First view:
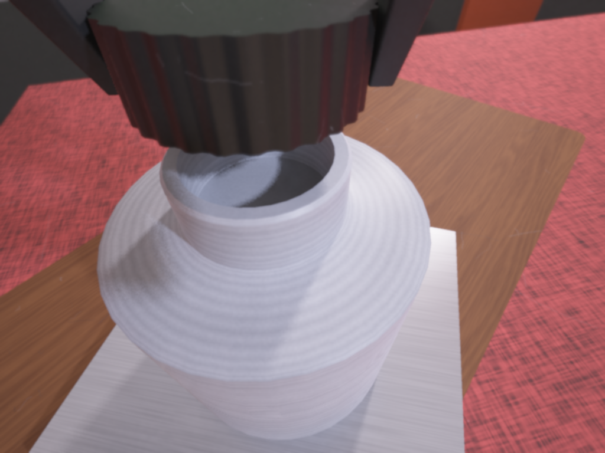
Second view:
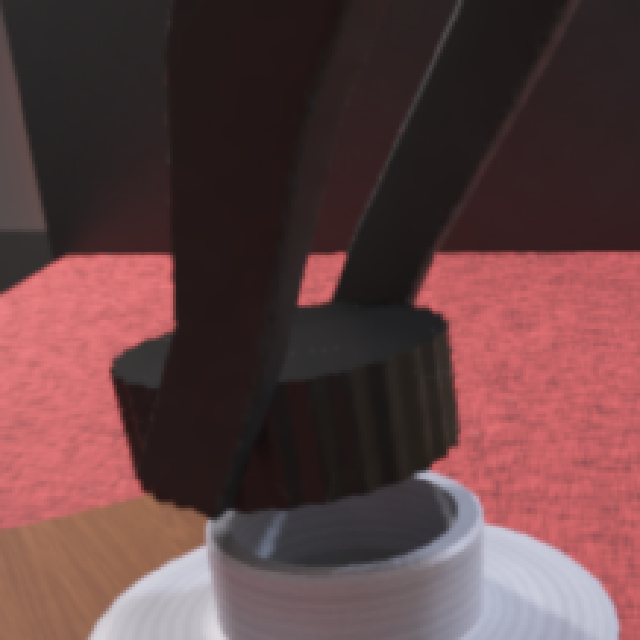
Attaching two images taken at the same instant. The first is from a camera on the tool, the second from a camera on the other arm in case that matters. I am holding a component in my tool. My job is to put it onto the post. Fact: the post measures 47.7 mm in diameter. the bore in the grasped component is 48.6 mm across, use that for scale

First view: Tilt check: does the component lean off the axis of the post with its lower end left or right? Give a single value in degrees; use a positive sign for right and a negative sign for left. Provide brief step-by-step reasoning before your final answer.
Lower end at (250, 95)
10 mm back along its center line: (244, 48)
If it were straight, that would be at (243, 50)
The difference has a component of 1.9 px right
At about 4.69 px/mm, that's 1.9 / 4.69 = 0.4 mm
Its top leans asin(0.4 / 10) = 2° that way, so its lower end points left
Final answer: -2
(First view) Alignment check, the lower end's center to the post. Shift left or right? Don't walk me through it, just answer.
Left
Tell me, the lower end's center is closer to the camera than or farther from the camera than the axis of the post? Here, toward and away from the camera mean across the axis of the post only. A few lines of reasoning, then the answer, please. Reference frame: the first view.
The first view: lower end at (250, 95), post at (256, 151)
The second view: lower end at (300, 451), post at (345, 514)
Let g be the gap along the axis, d the offset away from the first view's camera, and s the offset to the right in the first view
s ≈ 0.7 mm
In the first view it looks 13.0 mm out along the axis: 0.82 g + 0.58 d = 13.0
In the second view it looks -6.5 mm across the axis (right is positive): -0.97 d + 0.26 s = -6.5
Solving: g = 11.0 mm, d = 6.9 mm
Final answer: Farther
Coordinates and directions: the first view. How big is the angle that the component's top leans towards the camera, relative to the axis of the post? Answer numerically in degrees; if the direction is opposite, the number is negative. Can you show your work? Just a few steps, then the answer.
If it were straight, the component would be seen about 64° from end-on
It's seen about 68° from end-on
Its top leans 68 - 64 = 4° farther from the camera, so its lower end points closer to the camera
Final answer: -4
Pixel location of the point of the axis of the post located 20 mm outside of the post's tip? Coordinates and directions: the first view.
(242, 69)
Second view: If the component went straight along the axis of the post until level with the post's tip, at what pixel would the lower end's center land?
(307, 511)
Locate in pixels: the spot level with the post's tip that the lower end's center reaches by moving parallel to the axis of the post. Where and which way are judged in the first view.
(256, 136)
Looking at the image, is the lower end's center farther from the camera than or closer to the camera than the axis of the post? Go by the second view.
Farther
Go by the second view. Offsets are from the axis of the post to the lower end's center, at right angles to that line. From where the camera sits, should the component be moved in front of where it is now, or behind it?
in front
